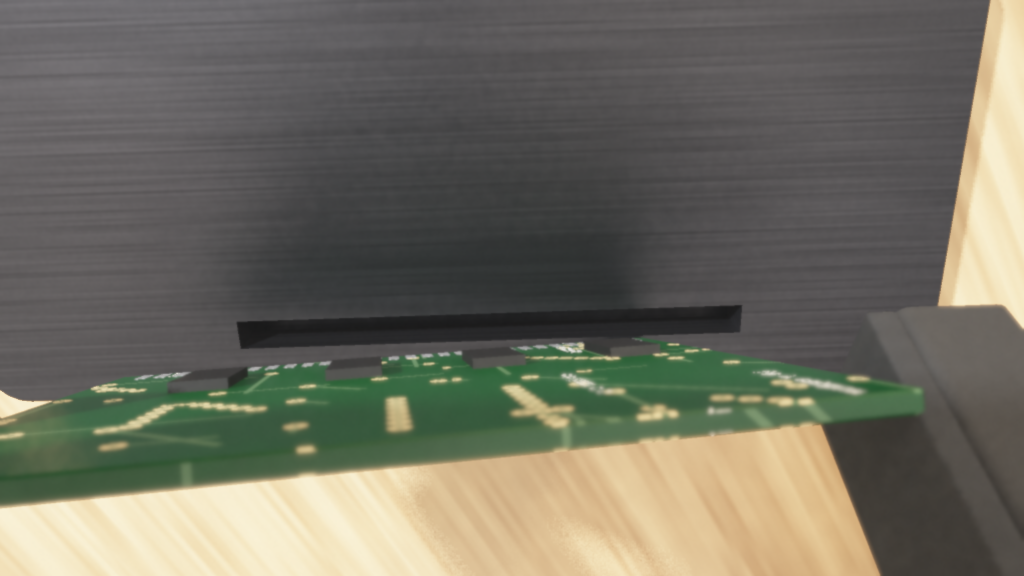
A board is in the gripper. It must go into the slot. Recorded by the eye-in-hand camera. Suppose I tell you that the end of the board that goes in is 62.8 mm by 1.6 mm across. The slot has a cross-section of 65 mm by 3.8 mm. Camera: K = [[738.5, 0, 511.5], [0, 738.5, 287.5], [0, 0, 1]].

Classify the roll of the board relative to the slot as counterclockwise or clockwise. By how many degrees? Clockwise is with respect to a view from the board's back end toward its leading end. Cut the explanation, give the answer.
0°
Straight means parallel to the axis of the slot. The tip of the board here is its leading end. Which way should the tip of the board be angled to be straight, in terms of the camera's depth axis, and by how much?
Toward the camera, 21°
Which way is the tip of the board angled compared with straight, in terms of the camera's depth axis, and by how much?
Away from the camera, 21°
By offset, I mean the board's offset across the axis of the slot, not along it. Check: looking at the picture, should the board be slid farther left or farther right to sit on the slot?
Farther right
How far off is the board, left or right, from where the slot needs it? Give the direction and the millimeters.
11 mm left
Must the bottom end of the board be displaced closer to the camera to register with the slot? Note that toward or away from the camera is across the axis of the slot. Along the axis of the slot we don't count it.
yes
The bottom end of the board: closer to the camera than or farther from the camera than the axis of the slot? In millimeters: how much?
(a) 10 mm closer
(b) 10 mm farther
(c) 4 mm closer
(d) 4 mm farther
d
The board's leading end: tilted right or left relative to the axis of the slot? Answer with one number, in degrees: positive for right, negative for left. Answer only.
-5
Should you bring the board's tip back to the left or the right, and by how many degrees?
The right, 5°
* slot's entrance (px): (490, 327)
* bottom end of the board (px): (398, 362)
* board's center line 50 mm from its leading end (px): (418, 447)
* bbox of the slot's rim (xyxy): [236, 304, 742, 349]
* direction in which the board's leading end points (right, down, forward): [-0.17, 0.00, 0.98]
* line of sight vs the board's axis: 6°
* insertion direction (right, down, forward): [-0.01, -0.33, 0.94]
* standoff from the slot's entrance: 6 mm
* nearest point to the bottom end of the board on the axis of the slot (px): (489, 344)
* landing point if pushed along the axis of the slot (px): (404, 344)
